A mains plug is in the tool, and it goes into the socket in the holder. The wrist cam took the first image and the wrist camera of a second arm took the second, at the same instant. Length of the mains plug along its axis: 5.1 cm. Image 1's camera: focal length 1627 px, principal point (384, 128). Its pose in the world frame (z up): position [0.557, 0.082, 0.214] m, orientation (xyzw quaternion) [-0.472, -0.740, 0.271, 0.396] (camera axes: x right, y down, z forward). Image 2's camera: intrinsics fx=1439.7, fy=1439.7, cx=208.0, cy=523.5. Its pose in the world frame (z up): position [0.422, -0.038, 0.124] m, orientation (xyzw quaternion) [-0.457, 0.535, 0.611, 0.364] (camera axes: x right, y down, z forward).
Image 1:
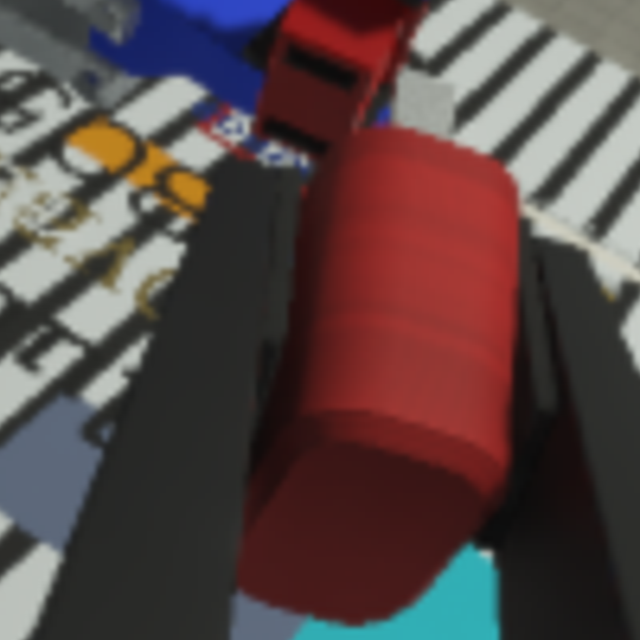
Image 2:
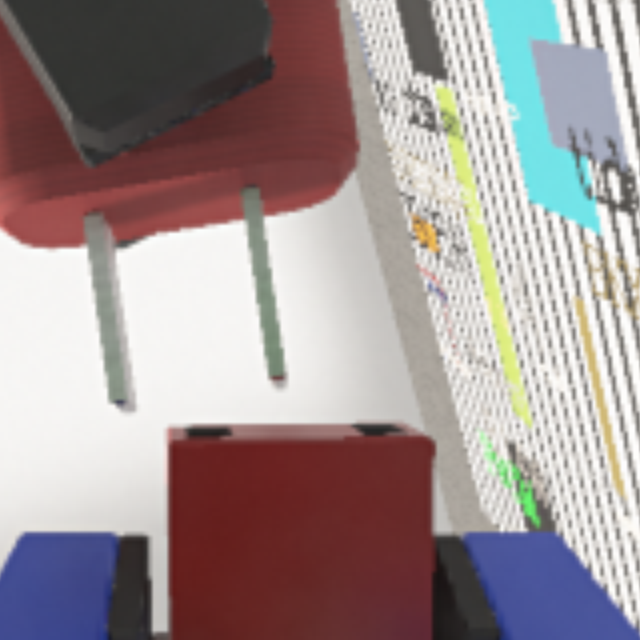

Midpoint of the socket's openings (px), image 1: (308, 104)
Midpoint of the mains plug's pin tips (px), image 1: (402, 117)
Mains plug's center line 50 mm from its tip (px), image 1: (351, 530)
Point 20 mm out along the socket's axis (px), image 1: (237, 240)
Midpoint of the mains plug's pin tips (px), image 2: (201, 397)
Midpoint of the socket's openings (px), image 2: (293, 430)
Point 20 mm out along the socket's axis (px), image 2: (294, 153)
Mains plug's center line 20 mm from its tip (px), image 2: (166, 156)
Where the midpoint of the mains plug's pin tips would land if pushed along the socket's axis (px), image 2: (201, 419)
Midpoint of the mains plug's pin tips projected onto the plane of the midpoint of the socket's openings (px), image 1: (407, 106)
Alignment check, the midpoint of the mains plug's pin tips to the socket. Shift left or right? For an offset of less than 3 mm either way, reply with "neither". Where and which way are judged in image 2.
Right
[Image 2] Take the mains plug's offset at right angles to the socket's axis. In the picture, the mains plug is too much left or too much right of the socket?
Too much left
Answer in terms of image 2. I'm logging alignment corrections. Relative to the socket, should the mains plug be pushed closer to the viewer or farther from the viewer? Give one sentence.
It should be pushed closer to the viewer.
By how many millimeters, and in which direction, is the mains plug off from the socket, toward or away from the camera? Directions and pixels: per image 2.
9.7 mm away from the camera
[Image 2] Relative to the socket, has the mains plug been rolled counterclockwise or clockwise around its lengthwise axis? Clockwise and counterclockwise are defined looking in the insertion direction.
Clockwise
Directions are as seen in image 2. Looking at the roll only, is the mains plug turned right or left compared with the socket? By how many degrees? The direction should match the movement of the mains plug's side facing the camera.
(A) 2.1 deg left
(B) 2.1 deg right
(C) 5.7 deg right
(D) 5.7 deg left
D
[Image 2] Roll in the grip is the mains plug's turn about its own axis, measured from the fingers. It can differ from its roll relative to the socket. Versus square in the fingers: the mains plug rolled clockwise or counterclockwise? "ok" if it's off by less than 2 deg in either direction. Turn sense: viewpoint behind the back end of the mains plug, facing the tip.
Clockwise
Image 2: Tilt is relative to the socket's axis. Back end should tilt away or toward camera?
toward
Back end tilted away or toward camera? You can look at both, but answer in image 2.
away
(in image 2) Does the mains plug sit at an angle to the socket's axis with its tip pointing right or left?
Right
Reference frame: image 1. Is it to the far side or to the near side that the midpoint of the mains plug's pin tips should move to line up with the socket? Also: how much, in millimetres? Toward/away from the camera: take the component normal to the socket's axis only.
Far side, 7.1 mm
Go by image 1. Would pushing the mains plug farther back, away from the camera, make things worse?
No
